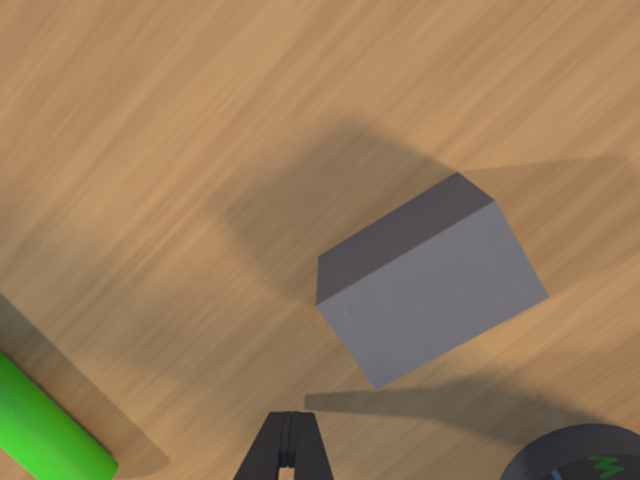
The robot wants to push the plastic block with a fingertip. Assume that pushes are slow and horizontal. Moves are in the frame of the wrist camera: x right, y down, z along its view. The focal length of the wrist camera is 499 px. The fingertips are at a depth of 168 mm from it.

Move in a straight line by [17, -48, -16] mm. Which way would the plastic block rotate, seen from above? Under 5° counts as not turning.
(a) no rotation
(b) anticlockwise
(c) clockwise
c

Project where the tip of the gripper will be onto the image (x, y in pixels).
[345, 280]

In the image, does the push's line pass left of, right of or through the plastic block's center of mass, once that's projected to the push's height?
Left of it

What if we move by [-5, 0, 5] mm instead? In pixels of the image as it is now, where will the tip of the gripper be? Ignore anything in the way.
[277, 413]

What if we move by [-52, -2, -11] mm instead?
[124, 424]

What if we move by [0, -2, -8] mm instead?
[290, 420]

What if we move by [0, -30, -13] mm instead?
[289, 334]

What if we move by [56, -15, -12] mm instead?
[469, 383]
